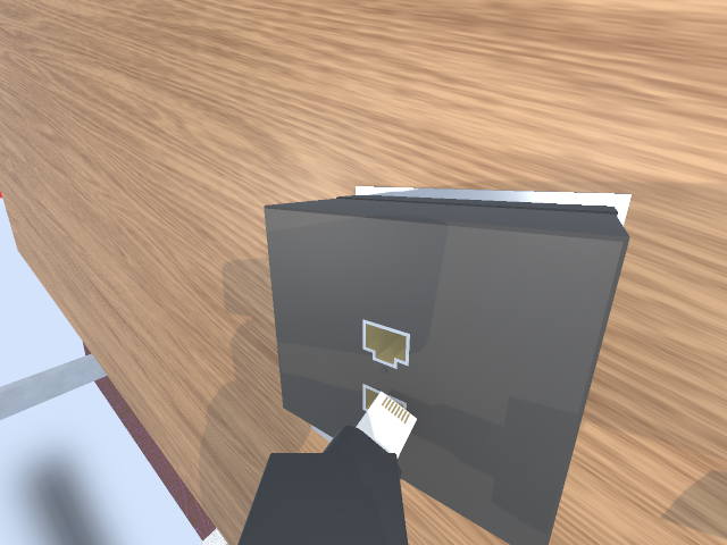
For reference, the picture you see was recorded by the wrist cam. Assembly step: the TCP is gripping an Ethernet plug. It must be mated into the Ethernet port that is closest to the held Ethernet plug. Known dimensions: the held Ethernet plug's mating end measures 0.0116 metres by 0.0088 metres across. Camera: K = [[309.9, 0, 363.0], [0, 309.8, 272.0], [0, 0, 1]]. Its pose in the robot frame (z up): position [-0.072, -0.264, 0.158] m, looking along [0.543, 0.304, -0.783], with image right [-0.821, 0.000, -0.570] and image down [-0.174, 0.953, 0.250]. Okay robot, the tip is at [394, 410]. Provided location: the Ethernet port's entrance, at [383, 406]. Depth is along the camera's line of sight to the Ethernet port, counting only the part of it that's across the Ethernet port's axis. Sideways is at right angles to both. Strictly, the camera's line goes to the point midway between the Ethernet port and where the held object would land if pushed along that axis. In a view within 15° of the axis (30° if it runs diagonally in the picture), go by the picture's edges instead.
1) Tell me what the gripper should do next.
Swing the Ethernet plug's back end 6 deg left, pivoting on its tip. Twist it 25 deg counterclockwise, as seen from its back end. Shift the Ethernet plug 3 mm left and 3 mm away from the camera. Then guide it straight in.
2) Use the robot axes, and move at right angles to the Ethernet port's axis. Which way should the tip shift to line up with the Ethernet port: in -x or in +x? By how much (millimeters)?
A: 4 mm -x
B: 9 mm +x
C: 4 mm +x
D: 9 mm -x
C
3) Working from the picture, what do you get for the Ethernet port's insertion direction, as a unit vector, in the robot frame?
[0.00, 0.00, -1.00]
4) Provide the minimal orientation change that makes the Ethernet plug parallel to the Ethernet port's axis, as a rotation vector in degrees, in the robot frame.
[4, 5, 0]
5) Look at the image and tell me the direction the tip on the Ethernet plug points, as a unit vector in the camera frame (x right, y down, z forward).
[0.49, -0.32, 0.81]
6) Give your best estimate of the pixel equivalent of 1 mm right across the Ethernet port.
3.7
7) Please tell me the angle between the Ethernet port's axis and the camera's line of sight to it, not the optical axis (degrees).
49 deg
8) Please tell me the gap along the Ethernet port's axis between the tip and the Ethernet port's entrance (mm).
1 mm
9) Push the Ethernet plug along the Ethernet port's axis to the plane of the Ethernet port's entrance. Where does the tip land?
[396, 408]
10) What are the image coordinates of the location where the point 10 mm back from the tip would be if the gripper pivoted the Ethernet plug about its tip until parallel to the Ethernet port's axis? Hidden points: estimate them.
[374, 434]
